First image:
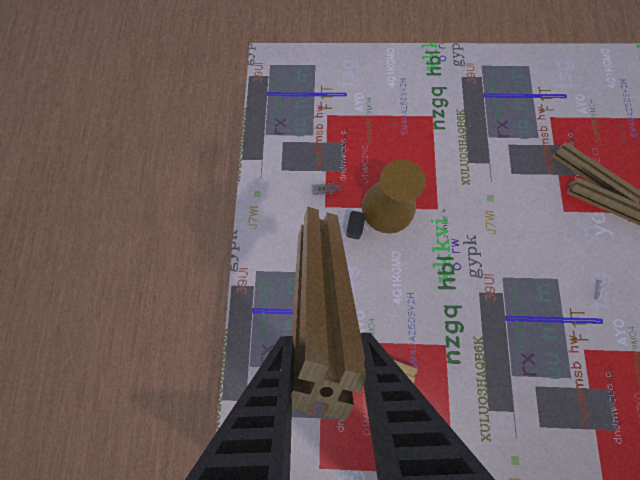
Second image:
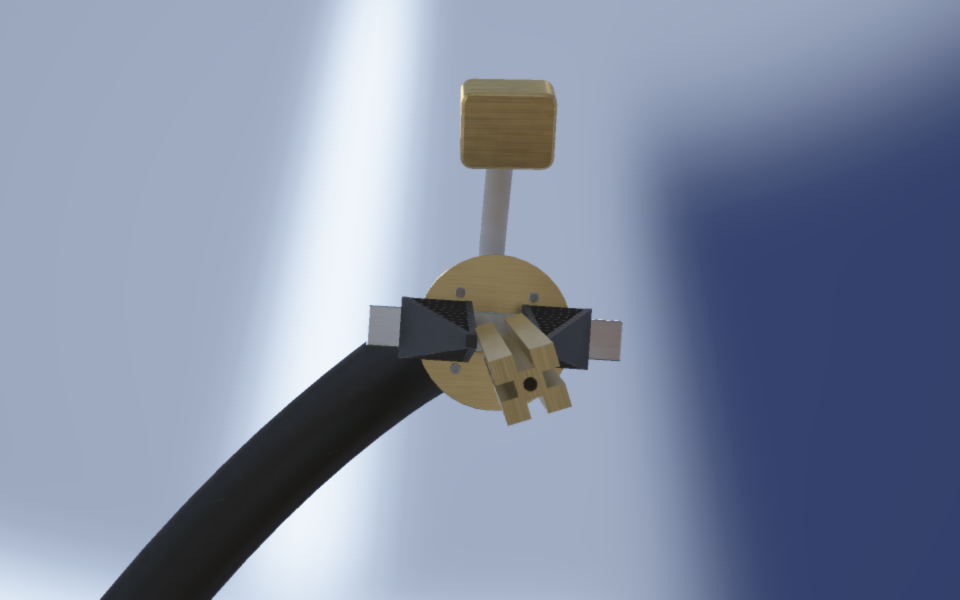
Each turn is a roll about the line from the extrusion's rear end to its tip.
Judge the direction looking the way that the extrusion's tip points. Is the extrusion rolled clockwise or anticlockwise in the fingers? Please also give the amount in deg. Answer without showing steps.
Clockwise, 21°
